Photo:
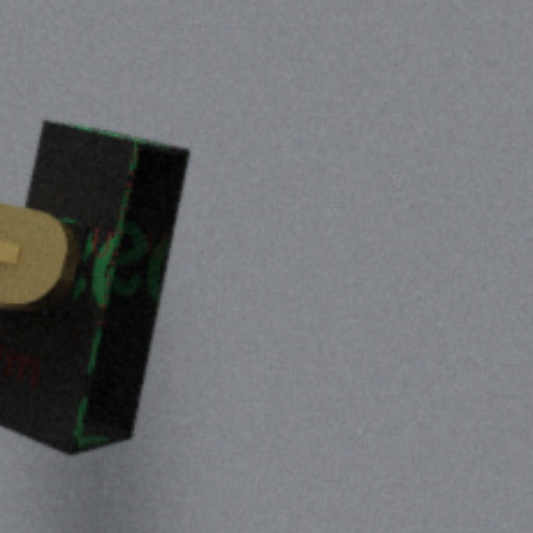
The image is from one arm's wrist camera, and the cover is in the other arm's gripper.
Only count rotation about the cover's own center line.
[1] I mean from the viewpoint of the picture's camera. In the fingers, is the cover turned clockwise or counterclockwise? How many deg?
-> 17 degrees counterclockwise
